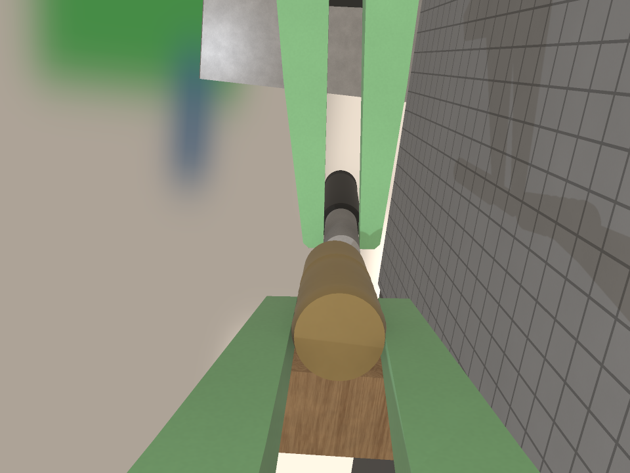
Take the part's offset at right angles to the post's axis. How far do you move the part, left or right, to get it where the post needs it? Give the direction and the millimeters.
2 mm right
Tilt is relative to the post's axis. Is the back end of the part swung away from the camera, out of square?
No
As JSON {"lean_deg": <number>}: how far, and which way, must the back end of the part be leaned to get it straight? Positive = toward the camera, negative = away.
{"lean_deg": -8}
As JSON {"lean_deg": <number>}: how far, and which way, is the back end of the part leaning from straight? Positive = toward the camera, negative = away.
{"lean_deg": 8}
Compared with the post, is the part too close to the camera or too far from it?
Too close
